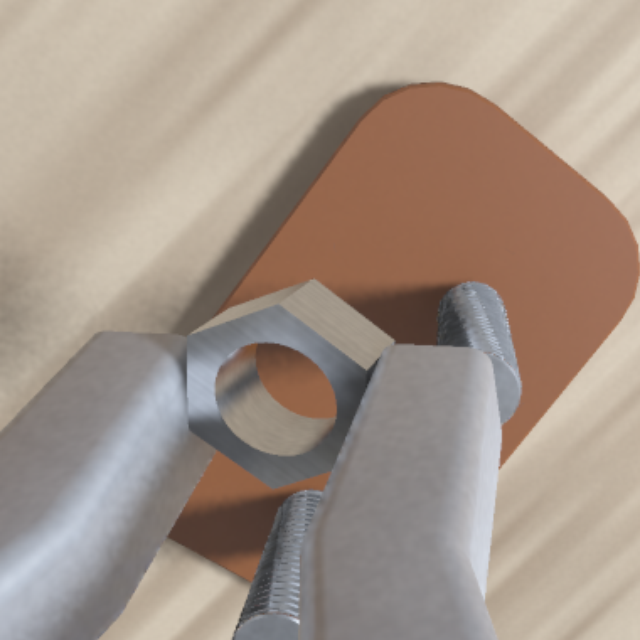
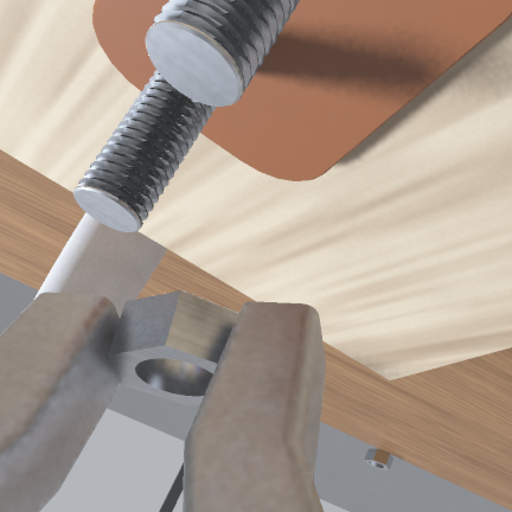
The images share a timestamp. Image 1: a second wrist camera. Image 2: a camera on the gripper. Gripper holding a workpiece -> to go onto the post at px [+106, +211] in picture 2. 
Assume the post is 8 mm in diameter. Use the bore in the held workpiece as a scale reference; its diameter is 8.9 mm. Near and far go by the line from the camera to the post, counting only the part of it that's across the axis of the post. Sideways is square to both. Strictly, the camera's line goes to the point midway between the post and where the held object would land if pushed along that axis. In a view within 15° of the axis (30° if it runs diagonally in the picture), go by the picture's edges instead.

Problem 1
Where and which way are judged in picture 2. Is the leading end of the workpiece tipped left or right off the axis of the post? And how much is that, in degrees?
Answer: Left, 10°
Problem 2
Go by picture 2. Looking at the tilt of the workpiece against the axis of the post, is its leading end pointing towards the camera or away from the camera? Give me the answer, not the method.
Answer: Away
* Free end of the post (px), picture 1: (478, 393)
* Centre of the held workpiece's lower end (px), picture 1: (311, 367)
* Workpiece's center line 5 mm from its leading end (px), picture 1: (285, 391)
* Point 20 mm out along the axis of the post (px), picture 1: (485, 485)
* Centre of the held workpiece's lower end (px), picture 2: (193, 324)
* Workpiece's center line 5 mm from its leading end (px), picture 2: (182, 363)
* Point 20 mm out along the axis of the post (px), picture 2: (5, 365)
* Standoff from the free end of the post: 8.0 mm
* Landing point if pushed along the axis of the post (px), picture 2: (224, 267)
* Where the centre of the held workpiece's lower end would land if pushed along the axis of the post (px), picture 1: (323, 338)
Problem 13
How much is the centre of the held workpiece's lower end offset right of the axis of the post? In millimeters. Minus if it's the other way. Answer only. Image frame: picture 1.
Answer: -13.7
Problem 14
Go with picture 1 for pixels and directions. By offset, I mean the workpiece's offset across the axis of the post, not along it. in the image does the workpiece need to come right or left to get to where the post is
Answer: right
